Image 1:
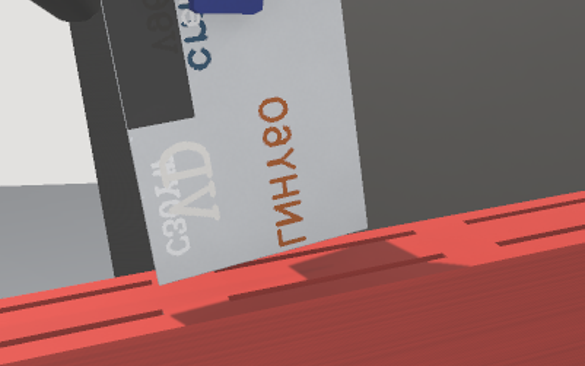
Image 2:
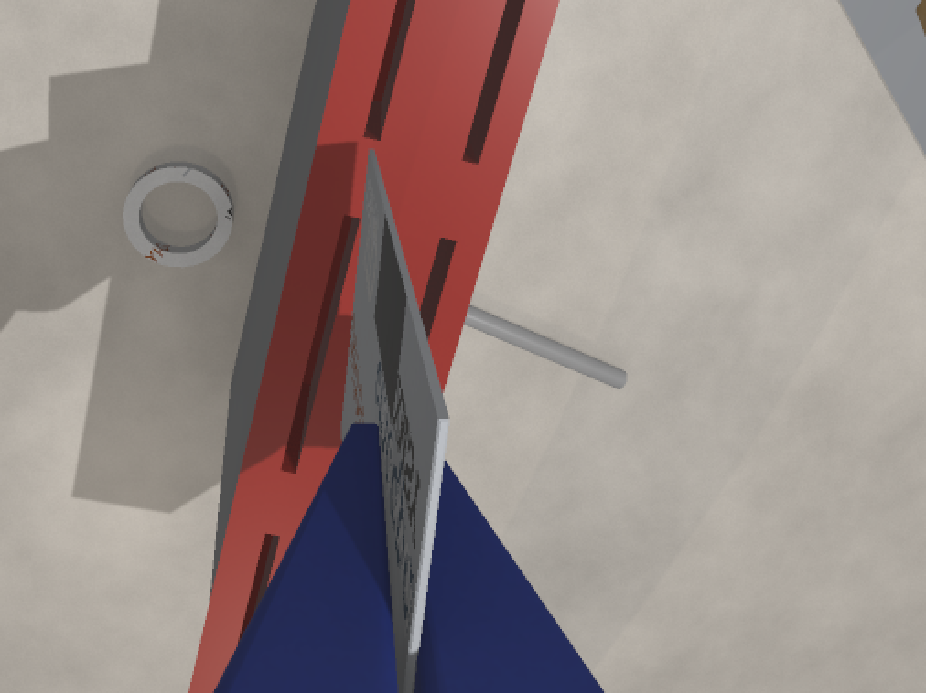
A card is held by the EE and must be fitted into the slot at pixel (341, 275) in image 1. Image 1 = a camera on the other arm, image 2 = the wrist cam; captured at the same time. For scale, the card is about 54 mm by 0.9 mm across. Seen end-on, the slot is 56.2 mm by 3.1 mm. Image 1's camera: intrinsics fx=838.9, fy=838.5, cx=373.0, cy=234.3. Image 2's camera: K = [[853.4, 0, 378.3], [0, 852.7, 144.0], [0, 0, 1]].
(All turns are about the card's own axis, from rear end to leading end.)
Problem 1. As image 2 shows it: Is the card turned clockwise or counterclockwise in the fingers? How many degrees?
3° clockwise

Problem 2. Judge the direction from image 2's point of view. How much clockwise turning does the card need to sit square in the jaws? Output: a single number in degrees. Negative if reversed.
-3

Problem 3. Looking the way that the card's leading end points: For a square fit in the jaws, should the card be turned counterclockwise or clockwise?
Counterclockwise
